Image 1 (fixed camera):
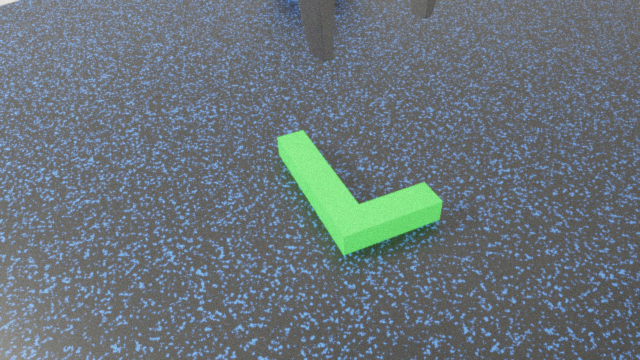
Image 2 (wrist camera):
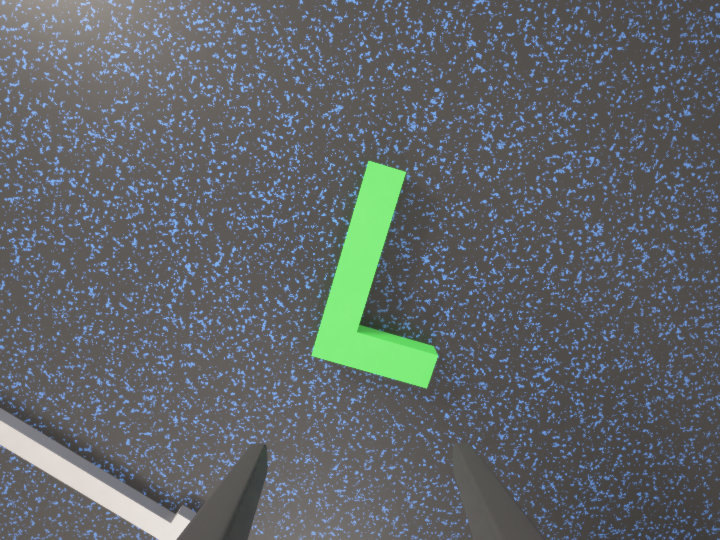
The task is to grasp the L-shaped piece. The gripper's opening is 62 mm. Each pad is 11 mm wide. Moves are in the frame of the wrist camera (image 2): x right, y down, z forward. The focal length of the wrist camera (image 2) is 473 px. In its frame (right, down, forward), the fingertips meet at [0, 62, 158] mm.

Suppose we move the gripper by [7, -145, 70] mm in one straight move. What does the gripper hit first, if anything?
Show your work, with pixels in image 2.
Path of the gripper's tip: [360, 456] to [374, 98]
Height above the table: 131 mm to 37 mm
Nothing is in the way.
Answer: Nothing
